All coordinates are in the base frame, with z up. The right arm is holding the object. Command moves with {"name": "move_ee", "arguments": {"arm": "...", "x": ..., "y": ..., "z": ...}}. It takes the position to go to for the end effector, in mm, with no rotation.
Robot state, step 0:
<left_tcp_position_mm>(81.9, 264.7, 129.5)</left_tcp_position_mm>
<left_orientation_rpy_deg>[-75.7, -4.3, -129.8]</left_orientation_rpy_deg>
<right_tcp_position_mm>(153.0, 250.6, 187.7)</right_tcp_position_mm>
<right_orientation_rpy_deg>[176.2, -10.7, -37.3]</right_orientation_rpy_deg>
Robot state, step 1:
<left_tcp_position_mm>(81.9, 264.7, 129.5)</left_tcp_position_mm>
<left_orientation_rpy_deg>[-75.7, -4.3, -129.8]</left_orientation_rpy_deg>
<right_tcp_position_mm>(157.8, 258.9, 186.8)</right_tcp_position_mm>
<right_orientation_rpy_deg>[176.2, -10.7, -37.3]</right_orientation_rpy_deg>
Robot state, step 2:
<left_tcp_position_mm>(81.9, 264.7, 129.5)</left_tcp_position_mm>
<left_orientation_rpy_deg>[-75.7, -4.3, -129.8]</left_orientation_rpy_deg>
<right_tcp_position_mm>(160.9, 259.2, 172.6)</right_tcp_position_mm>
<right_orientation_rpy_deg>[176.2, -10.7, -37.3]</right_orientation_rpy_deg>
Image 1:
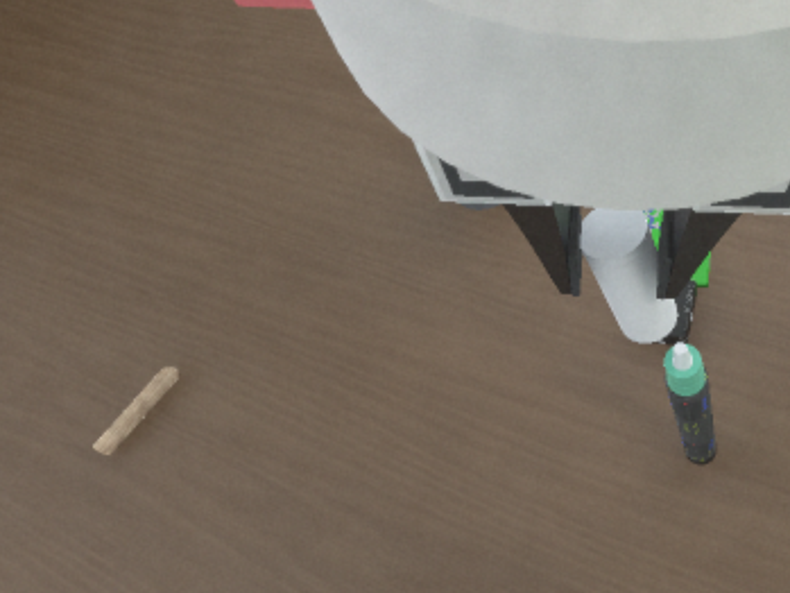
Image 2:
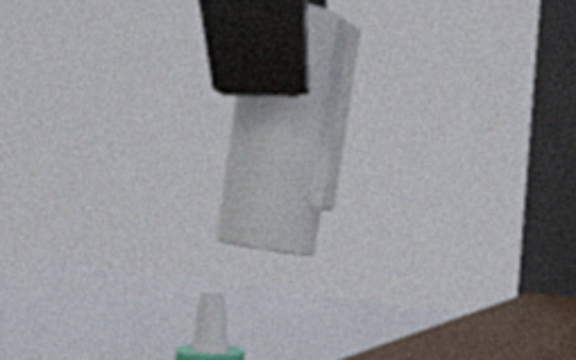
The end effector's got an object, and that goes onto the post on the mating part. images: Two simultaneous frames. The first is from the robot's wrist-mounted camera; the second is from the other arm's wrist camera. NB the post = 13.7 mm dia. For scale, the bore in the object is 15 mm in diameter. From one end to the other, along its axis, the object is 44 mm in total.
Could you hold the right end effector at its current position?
{"name": "move_ee", "arguments": {"arm": "right", "x": 160.9, "y": 259.2, "z": 172.6}}
